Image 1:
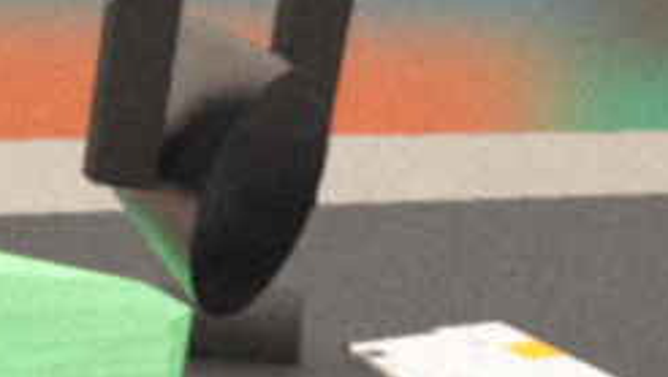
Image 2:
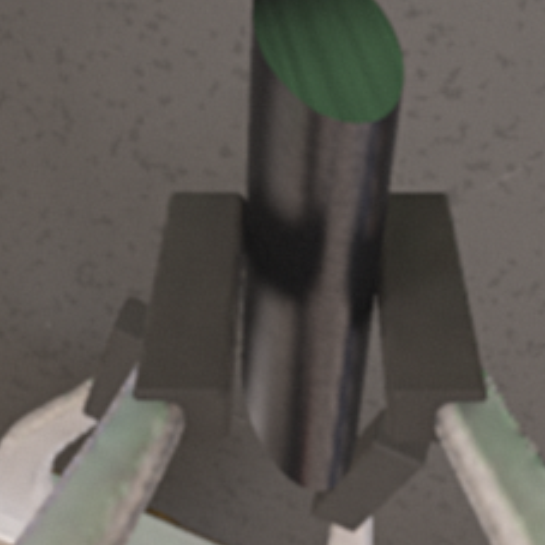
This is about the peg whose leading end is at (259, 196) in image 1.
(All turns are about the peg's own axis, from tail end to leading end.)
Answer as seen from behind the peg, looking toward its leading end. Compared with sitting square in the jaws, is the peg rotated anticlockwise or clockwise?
Anticlockwise

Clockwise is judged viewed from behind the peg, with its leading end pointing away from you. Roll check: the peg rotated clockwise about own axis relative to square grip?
No
